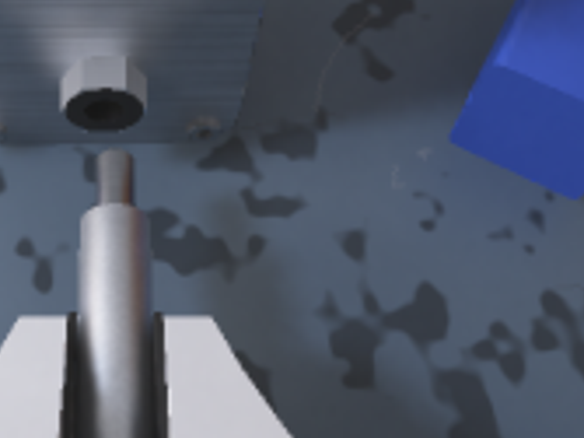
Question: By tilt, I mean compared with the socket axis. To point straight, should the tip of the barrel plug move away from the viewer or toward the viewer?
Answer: toward
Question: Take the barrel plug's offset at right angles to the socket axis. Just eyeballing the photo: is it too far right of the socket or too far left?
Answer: It's too far right.
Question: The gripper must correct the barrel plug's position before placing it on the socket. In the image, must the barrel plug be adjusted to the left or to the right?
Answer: To the left
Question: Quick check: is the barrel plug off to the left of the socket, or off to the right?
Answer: It's off to the right.
